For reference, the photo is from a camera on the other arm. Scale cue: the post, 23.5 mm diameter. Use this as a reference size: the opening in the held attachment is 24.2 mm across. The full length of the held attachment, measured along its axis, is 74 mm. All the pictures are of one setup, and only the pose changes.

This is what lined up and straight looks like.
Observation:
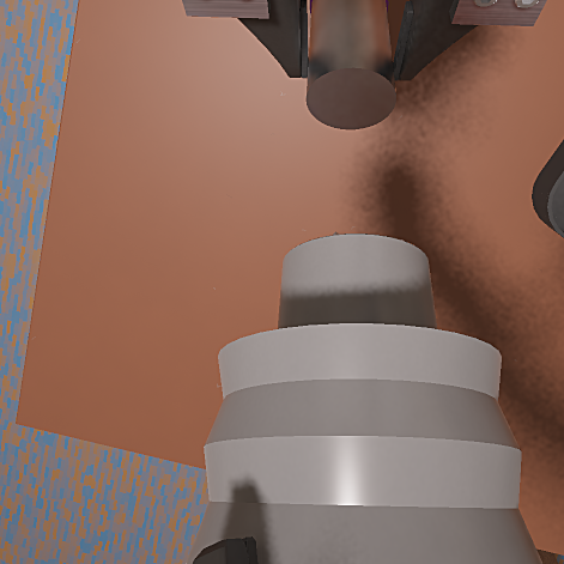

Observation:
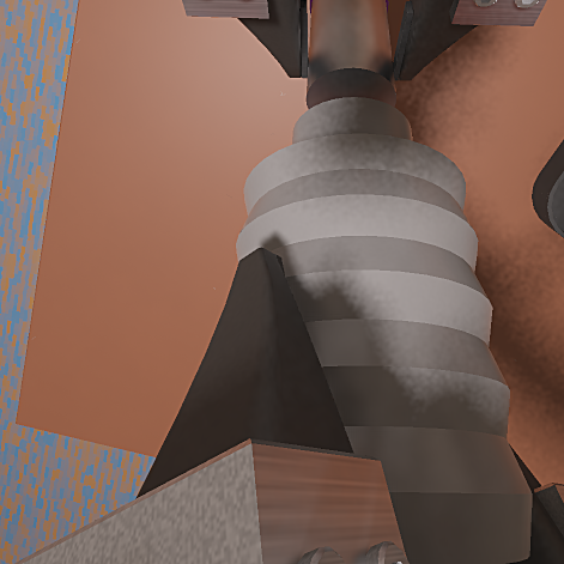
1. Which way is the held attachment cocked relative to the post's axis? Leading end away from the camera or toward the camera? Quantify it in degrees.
Toward, 0.6°
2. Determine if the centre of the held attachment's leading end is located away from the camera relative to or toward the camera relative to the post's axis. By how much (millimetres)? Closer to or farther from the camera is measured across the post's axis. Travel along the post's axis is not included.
0 mm

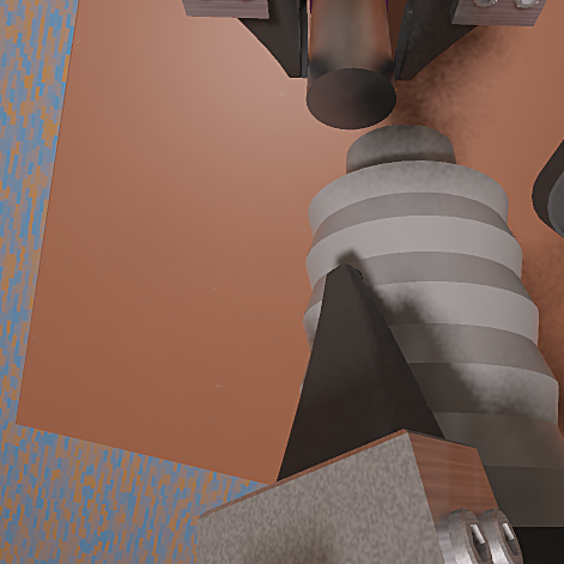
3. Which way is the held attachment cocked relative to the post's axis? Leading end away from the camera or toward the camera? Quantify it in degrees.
0.0°
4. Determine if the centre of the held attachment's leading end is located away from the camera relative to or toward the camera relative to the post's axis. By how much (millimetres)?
Away, 14 mm

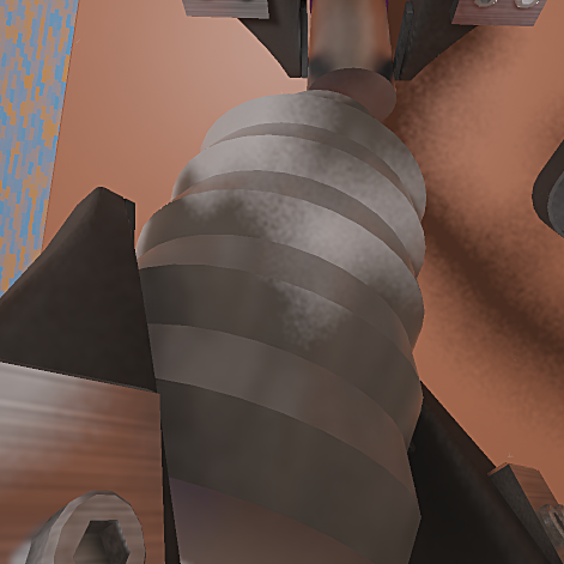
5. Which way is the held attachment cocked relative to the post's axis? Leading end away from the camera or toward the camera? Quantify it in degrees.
Away, 14.8°
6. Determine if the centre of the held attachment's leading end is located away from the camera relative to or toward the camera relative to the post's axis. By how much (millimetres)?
Toward, 1 mm

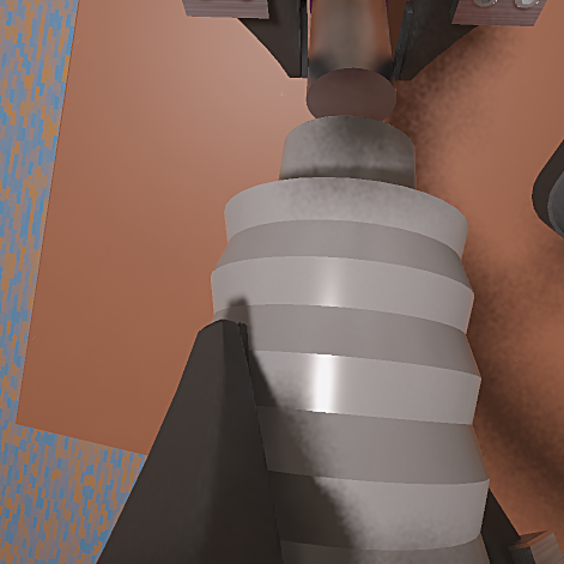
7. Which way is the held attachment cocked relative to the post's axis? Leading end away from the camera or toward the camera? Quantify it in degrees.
Toward, 7.9°
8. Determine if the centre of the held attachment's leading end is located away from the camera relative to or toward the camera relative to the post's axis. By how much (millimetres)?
Toward, 6 mm

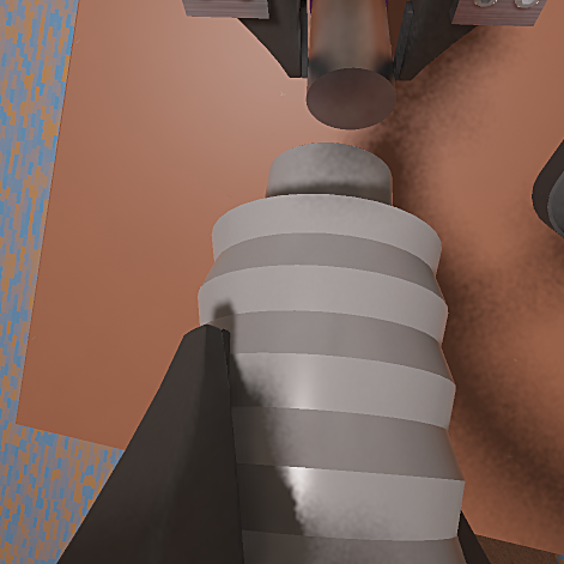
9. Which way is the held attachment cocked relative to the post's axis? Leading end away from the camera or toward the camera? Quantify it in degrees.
Toward, 1.8°
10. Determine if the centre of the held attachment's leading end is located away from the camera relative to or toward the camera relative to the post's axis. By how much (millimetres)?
Away, 3 mm

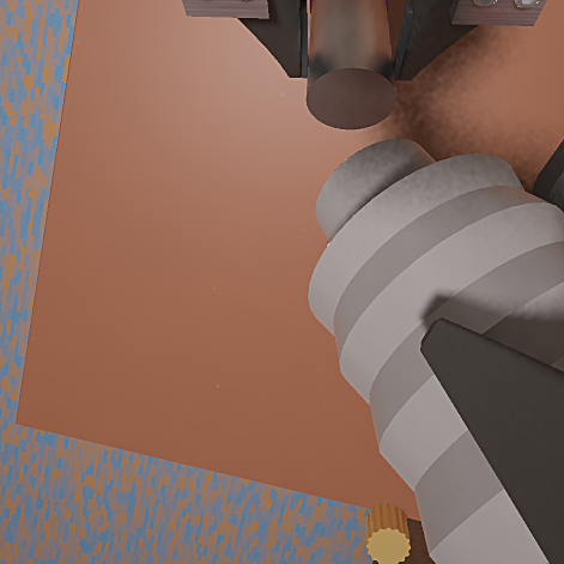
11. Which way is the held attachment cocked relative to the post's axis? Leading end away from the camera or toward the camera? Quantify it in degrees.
Away, 8.9°
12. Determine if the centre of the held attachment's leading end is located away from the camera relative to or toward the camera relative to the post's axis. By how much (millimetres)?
Away, 1 mm

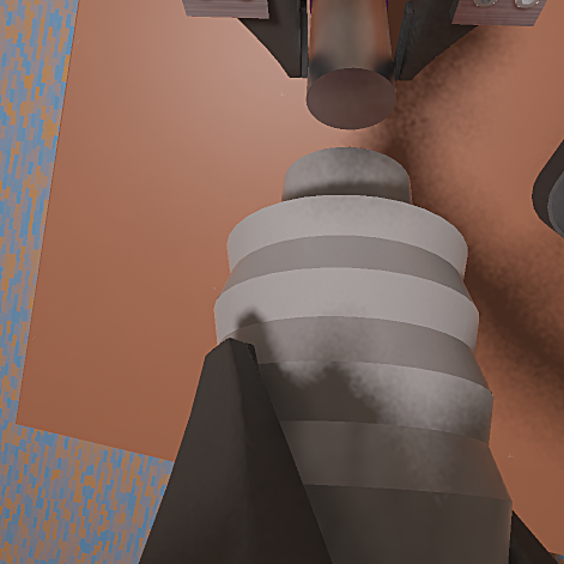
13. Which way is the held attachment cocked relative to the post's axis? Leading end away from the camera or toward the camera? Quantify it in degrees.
Away, 1.8°
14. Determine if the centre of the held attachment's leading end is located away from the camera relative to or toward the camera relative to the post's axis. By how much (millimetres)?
Away, 1 mm
